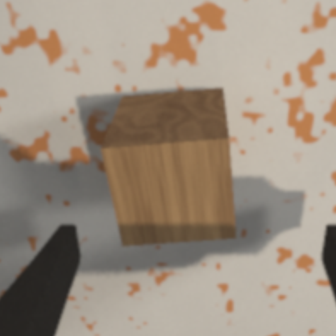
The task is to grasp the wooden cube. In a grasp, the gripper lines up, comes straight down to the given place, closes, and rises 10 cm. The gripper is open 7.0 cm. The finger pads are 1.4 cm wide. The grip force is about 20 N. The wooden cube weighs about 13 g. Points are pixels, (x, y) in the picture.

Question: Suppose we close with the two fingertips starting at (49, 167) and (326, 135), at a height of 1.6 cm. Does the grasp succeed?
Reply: Yes
